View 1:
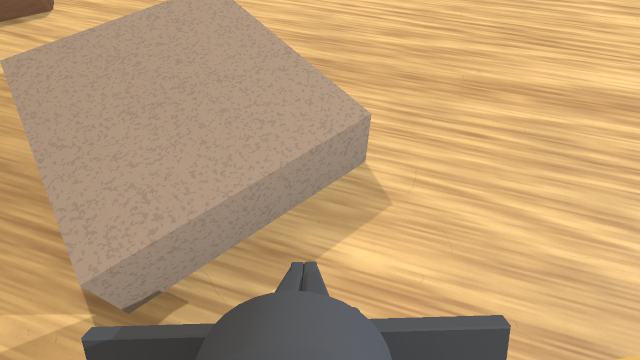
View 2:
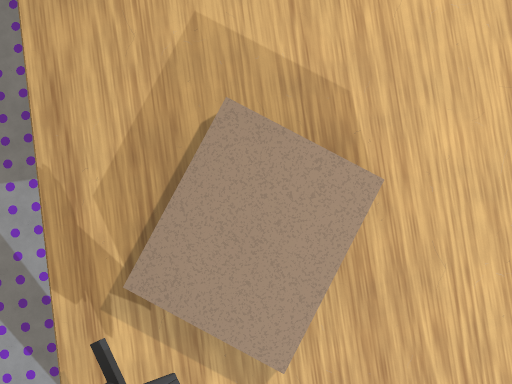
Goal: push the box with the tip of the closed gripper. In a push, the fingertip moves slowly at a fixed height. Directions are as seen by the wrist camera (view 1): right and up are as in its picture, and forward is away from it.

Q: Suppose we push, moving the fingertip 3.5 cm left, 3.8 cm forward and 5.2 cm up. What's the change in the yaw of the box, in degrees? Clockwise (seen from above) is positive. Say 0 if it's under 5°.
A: 0

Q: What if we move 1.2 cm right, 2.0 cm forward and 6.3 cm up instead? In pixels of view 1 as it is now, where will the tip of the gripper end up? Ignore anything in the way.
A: (330, 135)

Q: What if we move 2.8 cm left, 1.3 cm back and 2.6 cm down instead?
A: (235, 341)

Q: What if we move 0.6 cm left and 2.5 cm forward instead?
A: (295, 258)

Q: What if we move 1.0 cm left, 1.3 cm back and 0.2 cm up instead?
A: (279, 272)

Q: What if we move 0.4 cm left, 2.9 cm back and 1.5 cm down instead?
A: (291, 332)
